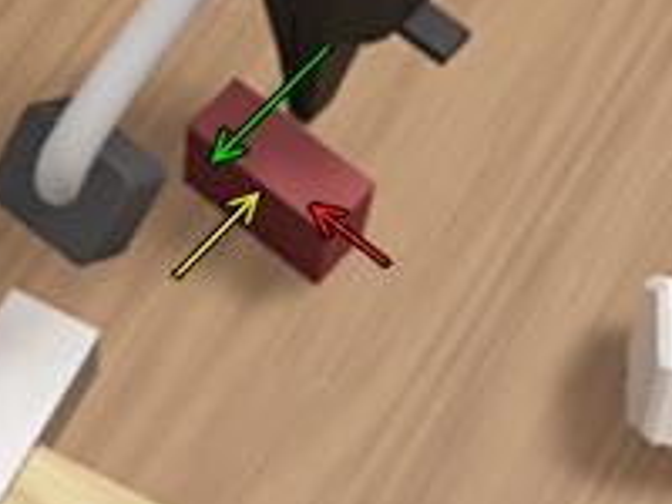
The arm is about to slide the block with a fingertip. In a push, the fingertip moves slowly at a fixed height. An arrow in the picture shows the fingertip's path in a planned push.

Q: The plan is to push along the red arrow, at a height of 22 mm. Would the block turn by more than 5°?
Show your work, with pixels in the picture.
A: The push goes from (385, 262) to (314, 207).
In the picture, it goes mostly left.
The center of mass is at (276, 182).
The push's line passes through the center of mass.
Pushing left, through the center of mass, slides it with almost no turn.
Answer: No
